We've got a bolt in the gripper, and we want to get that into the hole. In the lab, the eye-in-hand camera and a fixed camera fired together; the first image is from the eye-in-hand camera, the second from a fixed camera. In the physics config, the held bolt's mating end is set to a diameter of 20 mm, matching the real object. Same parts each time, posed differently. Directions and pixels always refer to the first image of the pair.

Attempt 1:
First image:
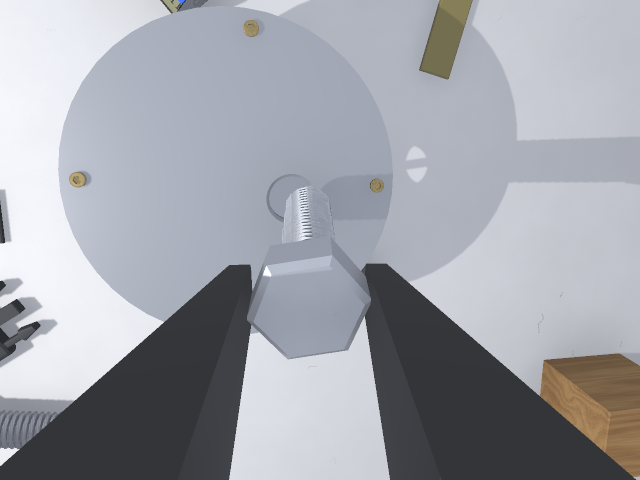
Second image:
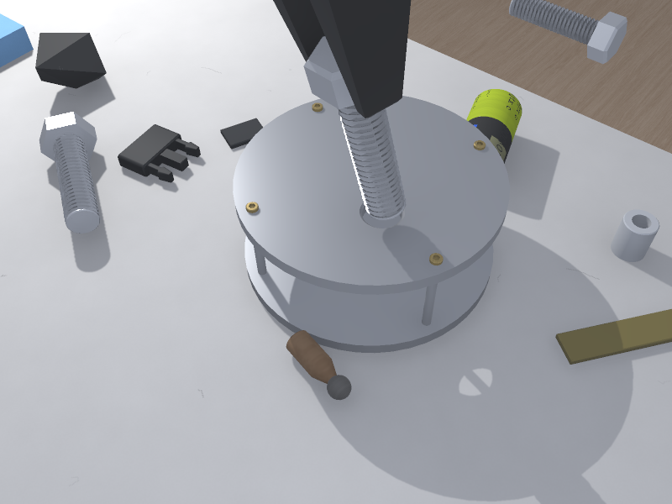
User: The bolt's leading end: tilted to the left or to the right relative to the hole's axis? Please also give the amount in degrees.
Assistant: Right, 7°

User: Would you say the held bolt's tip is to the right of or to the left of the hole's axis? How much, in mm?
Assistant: Right, 6.3 mm

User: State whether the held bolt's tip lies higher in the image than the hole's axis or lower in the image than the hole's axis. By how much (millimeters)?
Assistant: Lower, 2.0 mm

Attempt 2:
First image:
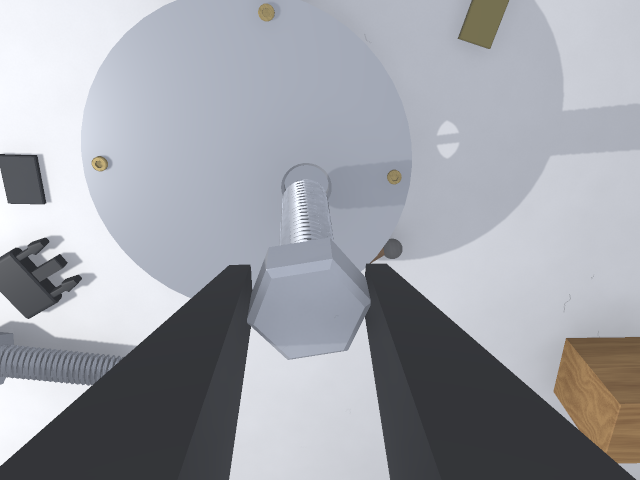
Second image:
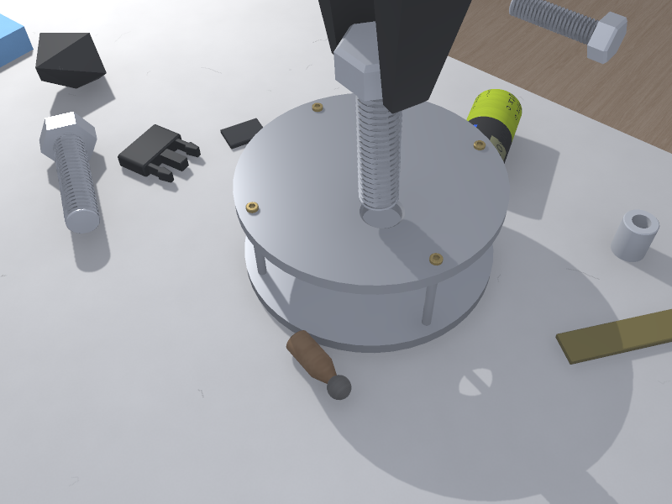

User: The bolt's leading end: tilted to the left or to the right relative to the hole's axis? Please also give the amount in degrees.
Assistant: Left, 1°

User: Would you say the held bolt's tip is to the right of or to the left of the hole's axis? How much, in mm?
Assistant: Left, 0.4 mm

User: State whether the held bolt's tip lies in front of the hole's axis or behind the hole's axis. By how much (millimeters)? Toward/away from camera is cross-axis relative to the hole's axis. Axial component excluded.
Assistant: Behind, 2.2 mm

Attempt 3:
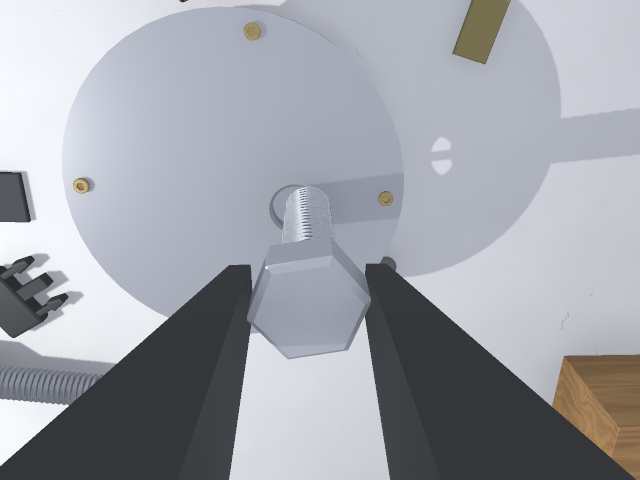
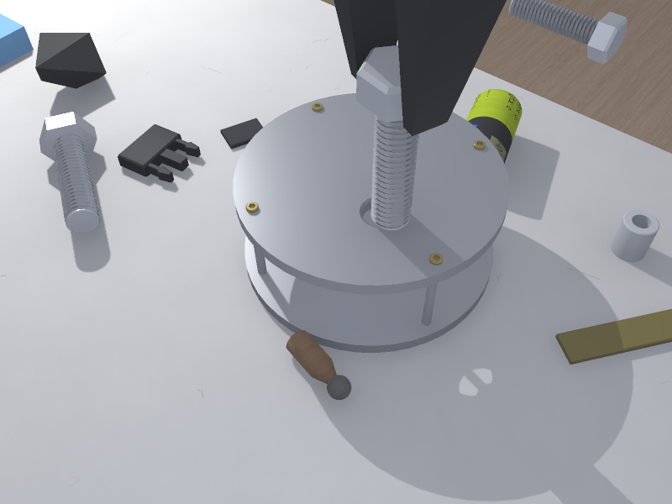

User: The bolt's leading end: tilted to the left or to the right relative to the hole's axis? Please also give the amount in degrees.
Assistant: 0°

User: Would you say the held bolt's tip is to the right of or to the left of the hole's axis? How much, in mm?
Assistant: Right, 5.6 mm

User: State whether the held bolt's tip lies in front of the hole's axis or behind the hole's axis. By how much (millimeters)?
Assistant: In front, 1.6 mm

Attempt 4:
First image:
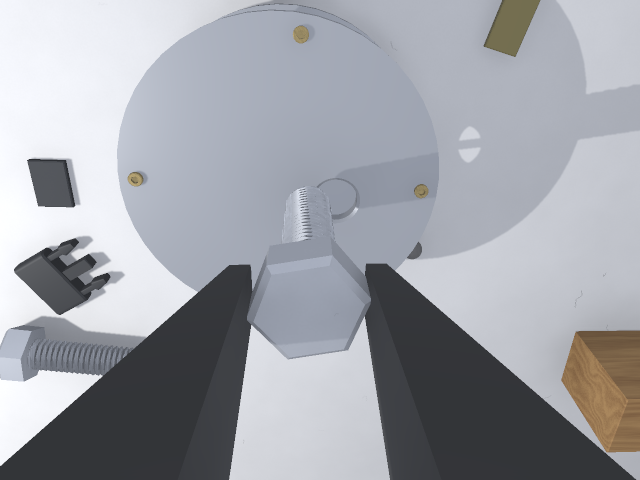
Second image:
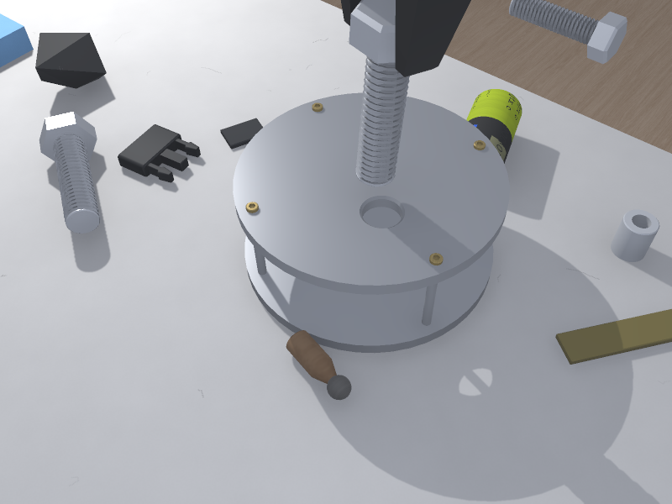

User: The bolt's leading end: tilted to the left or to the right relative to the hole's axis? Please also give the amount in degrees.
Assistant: 0°

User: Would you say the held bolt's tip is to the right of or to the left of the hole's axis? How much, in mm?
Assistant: Left, 12.5 mm

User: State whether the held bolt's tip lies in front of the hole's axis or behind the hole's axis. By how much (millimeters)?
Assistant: In front, 4.0 mm
